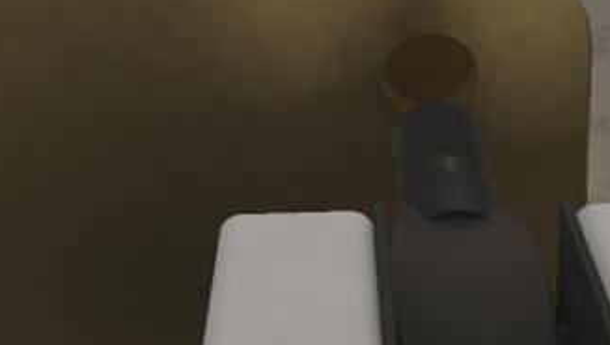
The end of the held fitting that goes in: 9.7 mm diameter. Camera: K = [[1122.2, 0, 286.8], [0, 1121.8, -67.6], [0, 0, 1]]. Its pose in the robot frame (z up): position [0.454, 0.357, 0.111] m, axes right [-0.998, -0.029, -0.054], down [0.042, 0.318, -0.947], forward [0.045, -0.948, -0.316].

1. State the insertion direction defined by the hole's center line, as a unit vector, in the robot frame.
[0.00, -1.00, 0.00]
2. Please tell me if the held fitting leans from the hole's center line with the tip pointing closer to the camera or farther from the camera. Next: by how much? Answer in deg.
7 deg closer
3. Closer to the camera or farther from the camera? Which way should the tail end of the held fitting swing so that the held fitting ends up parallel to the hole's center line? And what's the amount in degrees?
7 deg closer
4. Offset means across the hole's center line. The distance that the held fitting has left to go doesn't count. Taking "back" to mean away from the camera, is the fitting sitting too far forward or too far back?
too far back
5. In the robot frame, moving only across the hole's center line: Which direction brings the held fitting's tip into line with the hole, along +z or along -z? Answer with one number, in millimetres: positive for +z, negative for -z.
+4.3
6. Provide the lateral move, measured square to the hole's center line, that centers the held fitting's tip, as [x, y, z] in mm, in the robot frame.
[0.1, 0.0, 4.3]
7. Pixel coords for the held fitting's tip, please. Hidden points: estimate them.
x=436, y=134
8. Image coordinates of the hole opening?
x=430, y=76
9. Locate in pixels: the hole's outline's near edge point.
x=421, y=34
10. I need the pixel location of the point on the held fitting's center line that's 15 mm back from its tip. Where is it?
x=452, y=224
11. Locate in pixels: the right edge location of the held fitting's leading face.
x=477, y=127
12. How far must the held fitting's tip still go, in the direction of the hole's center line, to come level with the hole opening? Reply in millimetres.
5.8 mm
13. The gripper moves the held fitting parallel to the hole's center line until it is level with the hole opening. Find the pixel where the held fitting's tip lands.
x=431, y=110
